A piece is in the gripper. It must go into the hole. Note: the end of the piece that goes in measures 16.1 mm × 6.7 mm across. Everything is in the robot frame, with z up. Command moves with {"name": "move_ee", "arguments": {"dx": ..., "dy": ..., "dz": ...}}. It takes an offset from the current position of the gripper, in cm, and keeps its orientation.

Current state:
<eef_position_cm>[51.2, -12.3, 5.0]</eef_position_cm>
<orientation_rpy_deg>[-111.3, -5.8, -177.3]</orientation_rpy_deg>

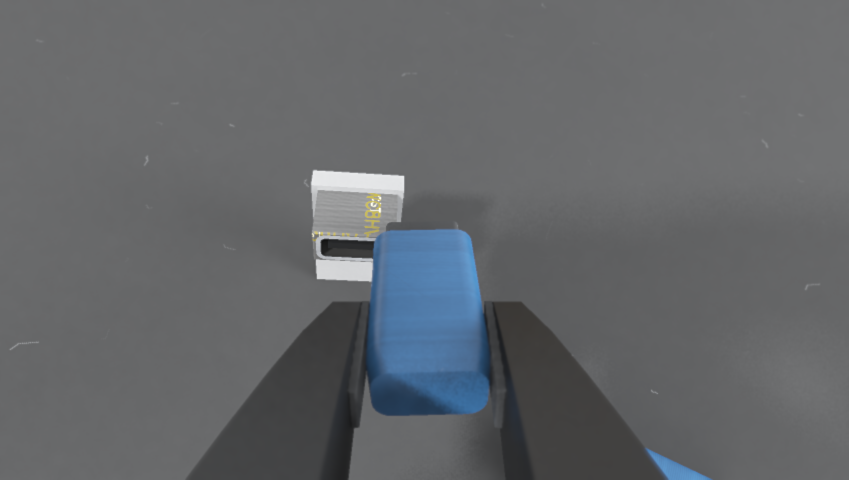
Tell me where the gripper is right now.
[51.2, -12.3, 5.0]
